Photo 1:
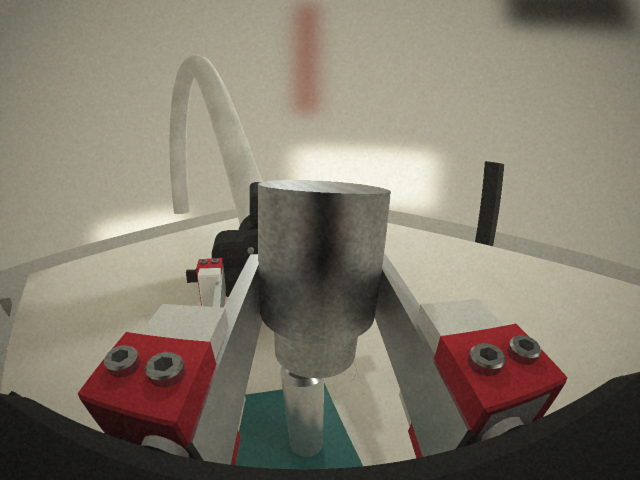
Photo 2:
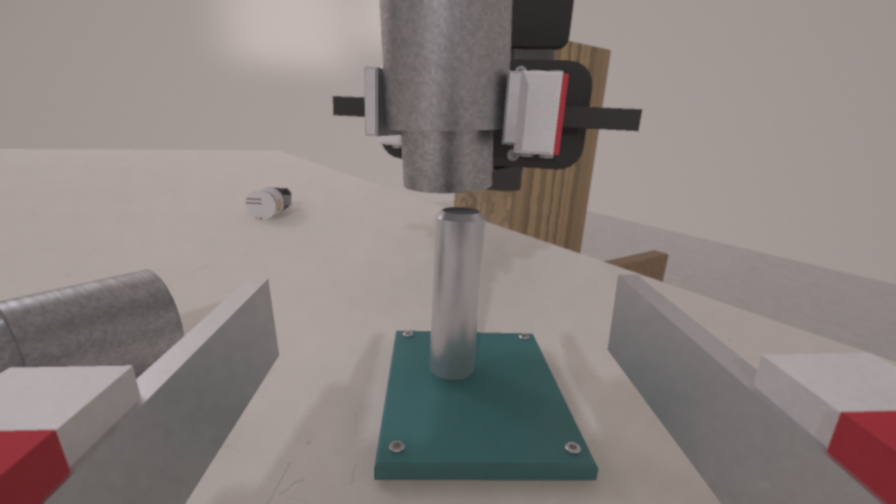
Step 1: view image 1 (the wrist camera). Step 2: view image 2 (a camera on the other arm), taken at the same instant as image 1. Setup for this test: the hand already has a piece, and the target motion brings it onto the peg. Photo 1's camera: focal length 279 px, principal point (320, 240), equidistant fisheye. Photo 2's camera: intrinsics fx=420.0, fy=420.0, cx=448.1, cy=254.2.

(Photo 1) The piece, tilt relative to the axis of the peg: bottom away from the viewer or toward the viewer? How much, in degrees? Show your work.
If it were straight, the piece would be seen about 48° from end-on
It's seen about 51° from end-on
Its upper end leans 51 - 48 = 3° away from the viewer, so its bottom points toward the viewer
Answer: 3 degrees toward
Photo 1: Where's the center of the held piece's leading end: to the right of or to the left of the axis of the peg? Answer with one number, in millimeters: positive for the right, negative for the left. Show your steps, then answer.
Bottom at (315, 351), peg at (302, 367)
Gap along the axis ≈ 7.8 mm
Pushed straight on, it lands at (315, 367)
Its miss has a component of 13.1 px to the right
Scale that way ≈ 2.77 px/mm
Offset = 13.1 / 2.77 = 4.7 mm
Answer: 4.7
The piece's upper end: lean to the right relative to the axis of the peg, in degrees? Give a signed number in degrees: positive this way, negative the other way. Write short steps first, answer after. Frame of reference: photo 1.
Bottom at (315, 351)
50 mm back along its center line: (323, 205)
If it were straight, that would be at (314, 207)
The difference has a component of 9.5 px to the right
At about 3.64 px/mm, that's 9.5 / 3.64 = 2.6 mm
Its upper end leans asin(2.6 / 50) = 3° that way, so its bottom points to the left
Answer: 3
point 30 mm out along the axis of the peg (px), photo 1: (299, 297)
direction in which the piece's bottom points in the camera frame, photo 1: [-0.05, 0.96, 0.28]
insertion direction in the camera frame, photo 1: [0.00, 0.95, 0.32]
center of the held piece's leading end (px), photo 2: (447, 185)
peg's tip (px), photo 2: (460, 210)
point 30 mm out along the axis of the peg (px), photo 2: (466, 111)
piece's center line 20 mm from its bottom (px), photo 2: (446, 118)
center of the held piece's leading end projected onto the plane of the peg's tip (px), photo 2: (446, 209)
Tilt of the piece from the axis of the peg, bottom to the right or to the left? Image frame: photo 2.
right
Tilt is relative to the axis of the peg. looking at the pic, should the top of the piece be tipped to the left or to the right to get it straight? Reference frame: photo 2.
right
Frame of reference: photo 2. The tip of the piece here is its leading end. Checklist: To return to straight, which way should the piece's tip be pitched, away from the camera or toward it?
The tip should be pitched 2° toward the camera.
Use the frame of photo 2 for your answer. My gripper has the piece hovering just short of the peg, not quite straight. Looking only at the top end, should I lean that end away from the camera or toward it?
Away from the camera.
